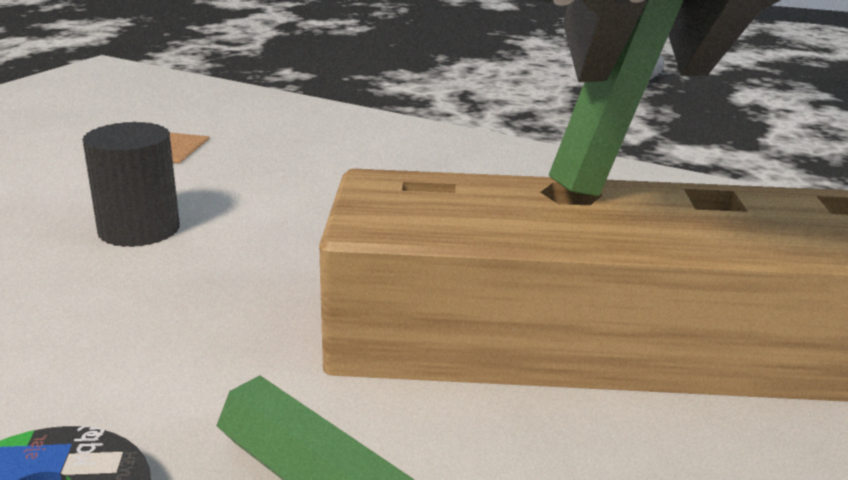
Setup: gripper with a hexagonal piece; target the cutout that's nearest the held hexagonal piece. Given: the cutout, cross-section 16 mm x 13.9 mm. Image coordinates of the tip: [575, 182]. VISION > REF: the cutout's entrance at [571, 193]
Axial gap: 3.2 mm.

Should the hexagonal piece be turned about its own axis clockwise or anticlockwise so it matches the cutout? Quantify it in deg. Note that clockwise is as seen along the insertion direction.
12.9 degrees clockwise
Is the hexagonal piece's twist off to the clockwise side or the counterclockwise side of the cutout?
counterclockwise
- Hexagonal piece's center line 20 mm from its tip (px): [605, 110]
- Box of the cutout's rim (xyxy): [541, 182, 601, 205]
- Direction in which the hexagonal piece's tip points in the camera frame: [-0.27, 0.84, 0.48]
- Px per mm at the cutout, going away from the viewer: 1.6
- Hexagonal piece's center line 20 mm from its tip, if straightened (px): [584, 105]
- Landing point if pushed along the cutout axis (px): [574, 193]
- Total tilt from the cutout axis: 14.4 degrees
